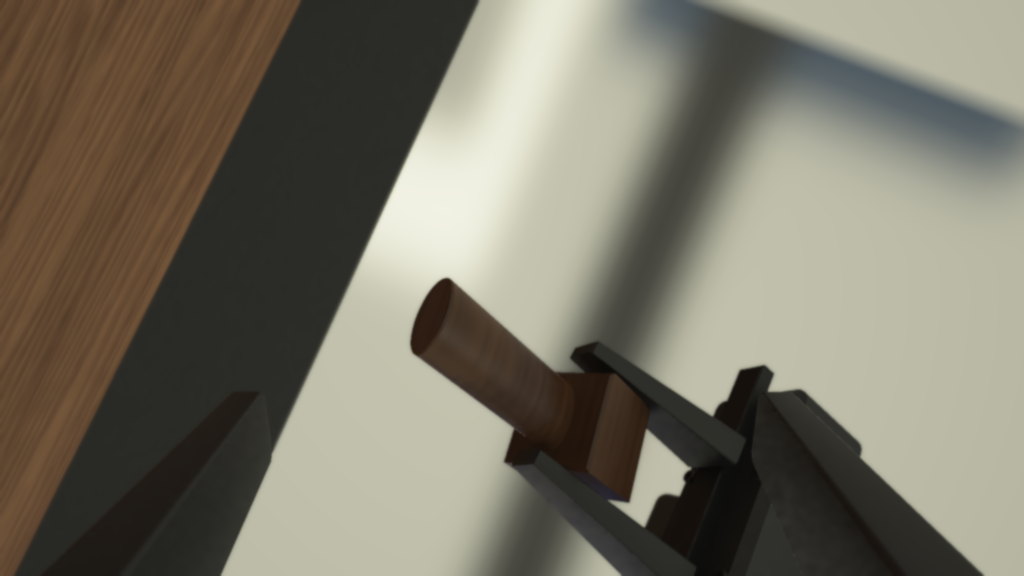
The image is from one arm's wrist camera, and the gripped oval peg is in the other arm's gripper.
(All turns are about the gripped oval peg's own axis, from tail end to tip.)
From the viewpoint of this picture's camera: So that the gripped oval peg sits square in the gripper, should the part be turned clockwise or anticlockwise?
clockwise
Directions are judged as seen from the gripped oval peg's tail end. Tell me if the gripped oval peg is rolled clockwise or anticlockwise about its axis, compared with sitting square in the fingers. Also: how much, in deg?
6 degrees clockwise
